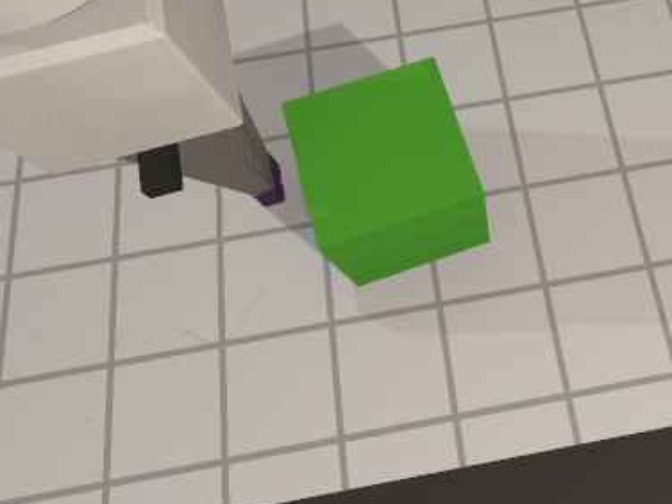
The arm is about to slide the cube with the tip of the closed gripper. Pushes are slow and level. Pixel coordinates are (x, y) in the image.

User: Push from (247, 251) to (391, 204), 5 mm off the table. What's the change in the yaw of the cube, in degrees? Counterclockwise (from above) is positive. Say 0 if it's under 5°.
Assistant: 0
